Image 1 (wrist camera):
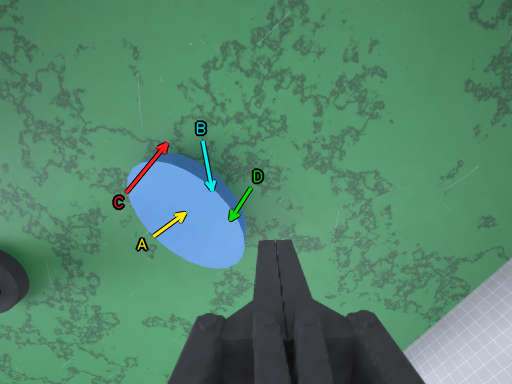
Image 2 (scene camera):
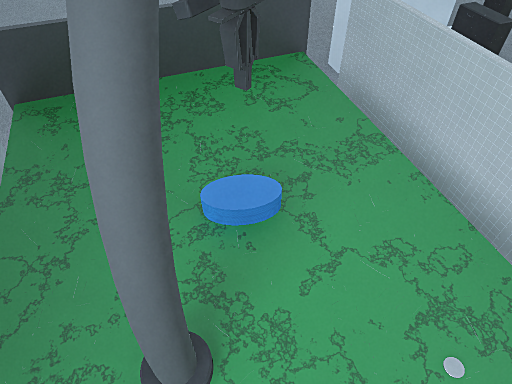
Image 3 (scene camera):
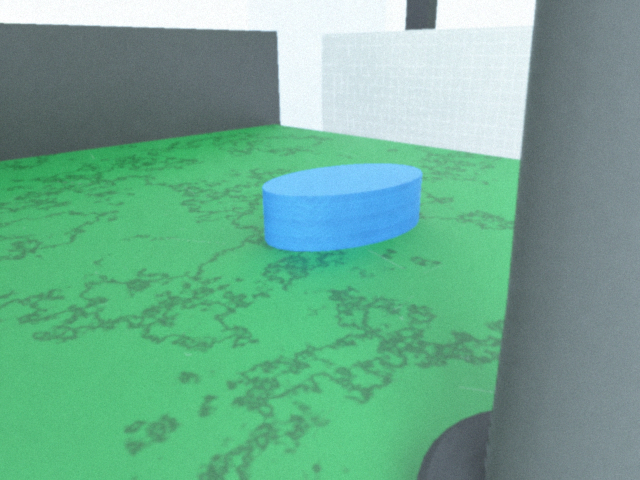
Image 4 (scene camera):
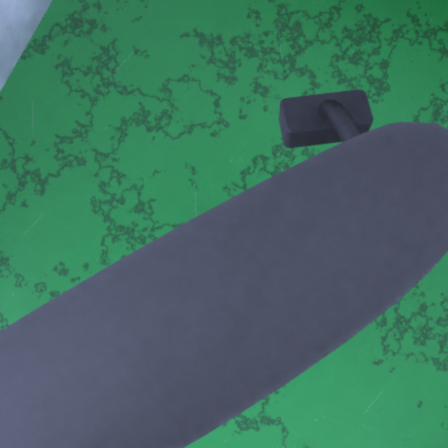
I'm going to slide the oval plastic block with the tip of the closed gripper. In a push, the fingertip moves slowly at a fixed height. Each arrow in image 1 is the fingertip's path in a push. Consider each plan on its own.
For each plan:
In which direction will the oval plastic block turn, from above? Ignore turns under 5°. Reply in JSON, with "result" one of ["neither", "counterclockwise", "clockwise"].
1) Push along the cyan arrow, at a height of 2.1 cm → {"result": "clockwise"}
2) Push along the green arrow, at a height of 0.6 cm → {"result": "clockwise"}
